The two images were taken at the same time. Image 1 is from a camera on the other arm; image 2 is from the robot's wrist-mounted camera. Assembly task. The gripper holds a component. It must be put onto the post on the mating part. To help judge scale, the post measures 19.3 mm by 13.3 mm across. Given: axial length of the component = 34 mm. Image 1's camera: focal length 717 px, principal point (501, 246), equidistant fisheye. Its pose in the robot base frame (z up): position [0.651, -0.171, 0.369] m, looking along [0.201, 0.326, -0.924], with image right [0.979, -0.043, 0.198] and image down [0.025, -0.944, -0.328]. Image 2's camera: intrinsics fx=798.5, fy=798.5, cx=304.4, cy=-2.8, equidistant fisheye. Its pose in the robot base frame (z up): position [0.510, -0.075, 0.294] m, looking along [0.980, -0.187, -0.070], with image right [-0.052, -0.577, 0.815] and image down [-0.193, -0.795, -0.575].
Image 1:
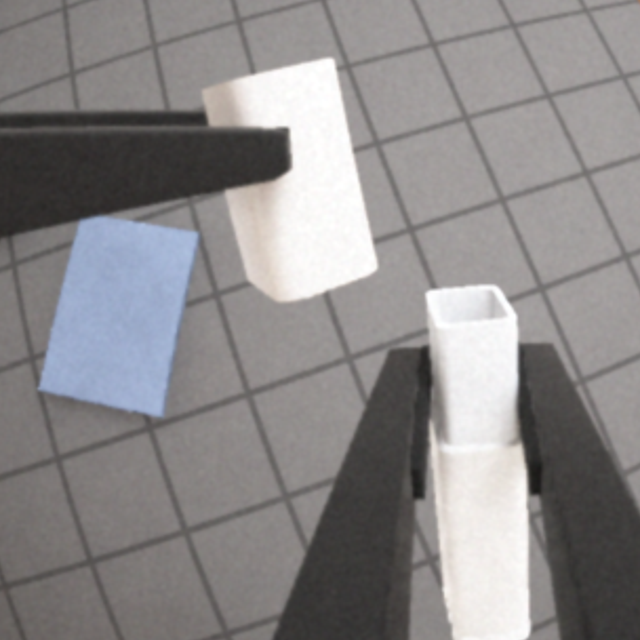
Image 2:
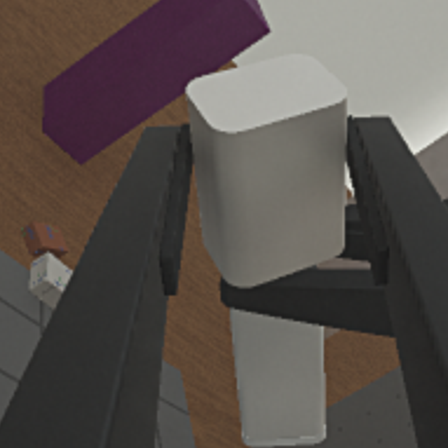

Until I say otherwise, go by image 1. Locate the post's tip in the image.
(469, 305)
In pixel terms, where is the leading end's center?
(309, 274)
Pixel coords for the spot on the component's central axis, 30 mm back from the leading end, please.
(268, 98)
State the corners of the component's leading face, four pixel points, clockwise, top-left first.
(243, 277), (332, 247), (386, 270), (281, 307)
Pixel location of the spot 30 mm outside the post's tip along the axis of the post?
(461, 132)
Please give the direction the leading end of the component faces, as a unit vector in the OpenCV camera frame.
[0.17, 0.94, 0.28]
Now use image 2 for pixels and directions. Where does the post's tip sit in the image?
(270, 204)
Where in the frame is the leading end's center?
(273, 243)
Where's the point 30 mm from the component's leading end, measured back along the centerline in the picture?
(267, 110)
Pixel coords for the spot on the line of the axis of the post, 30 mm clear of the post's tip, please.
(264, 79)
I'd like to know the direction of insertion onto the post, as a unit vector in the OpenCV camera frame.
[0.02, 0.95, 0.30]
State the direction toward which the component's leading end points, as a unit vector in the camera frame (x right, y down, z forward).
[0.01, 0.90, 0.43]
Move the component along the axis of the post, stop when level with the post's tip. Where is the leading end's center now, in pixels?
(275, 276)
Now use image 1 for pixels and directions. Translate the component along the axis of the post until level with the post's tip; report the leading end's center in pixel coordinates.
(314, 318)
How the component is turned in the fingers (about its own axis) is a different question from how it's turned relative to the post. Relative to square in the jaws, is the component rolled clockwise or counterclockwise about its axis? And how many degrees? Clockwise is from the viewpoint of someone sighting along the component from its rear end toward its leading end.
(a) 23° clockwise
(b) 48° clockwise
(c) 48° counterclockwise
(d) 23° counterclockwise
d
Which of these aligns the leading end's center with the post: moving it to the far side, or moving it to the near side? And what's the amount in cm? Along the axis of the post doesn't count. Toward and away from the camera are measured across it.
Far side, 0.08 cm
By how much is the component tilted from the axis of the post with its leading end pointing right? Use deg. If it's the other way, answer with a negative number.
+8
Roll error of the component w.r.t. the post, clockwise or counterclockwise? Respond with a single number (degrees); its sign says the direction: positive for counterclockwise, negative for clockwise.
+23
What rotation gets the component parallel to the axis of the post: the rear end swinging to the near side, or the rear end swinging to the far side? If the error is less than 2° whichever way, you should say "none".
none
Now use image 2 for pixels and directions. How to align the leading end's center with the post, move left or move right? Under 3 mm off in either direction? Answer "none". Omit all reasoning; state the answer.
none
